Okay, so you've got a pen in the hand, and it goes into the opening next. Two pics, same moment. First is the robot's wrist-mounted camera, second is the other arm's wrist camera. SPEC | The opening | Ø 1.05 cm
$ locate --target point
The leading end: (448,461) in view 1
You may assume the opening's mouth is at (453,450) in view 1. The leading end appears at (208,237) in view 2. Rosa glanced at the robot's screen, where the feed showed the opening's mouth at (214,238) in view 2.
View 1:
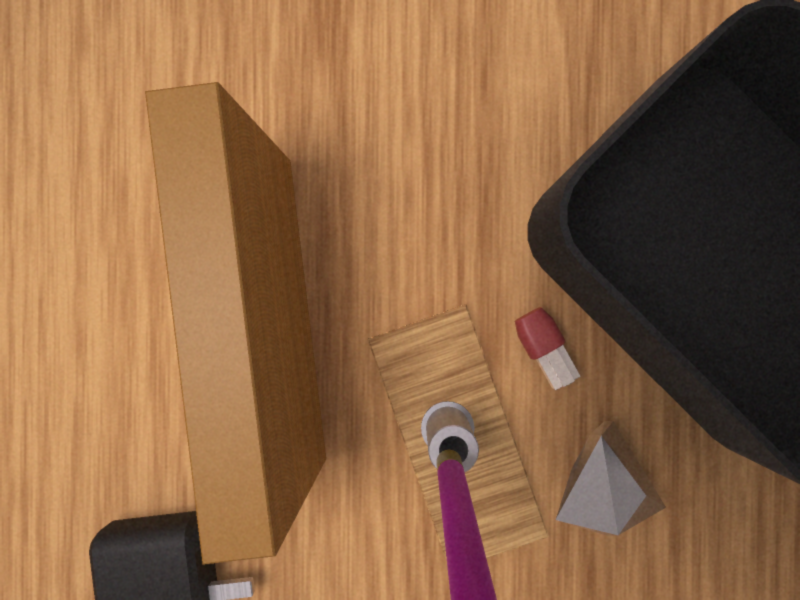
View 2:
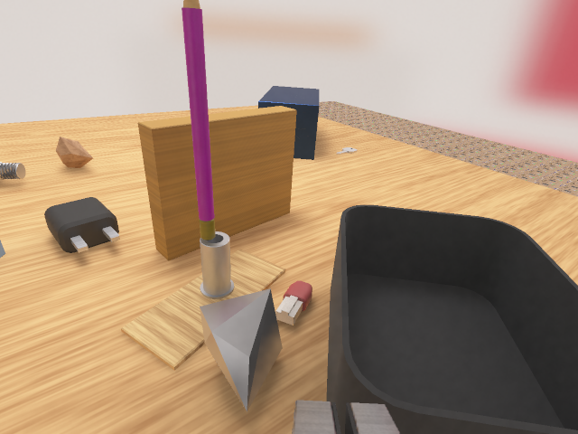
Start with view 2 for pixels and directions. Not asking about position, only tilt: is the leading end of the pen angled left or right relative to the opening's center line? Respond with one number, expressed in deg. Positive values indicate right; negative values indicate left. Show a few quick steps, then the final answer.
Leading end at (208,237)
50 mm back along its center line: (202,157)
If it were straight, that would be at (203,158)
The difference has a component of 0.9 px left
At about 1.91 px/mm, that's 0.9 / 1.91 = 0.5 mm
Its rear end leans asin(0.5 / 50) = 1° that way, so its leading end points right
Answer: 1
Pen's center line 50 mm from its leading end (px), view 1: (457,511)
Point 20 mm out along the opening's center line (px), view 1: (457,466)
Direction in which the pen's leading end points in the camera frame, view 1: [0.03, -0.02, 1.00]
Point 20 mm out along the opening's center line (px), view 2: (213,209)
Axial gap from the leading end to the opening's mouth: 1.2 mm
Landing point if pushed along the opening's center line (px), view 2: (208,239)
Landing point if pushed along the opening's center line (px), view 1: (448,460)
